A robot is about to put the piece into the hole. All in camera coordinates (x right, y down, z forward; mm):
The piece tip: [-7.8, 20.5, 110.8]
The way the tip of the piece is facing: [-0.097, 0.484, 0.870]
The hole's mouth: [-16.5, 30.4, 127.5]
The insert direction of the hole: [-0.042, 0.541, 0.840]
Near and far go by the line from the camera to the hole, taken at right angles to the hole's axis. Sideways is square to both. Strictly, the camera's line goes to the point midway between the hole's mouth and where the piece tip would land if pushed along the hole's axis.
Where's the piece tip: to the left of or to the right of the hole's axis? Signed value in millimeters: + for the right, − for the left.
8
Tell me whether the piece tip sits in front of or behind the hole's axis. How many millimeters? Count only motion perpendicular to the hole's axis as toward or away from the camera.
in front, 2 mm
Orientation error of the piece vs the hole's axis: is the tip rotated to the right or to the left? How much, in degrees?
left, 3 deg
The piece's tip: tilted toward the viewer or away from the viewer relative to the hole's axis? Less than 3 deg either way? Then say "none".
away
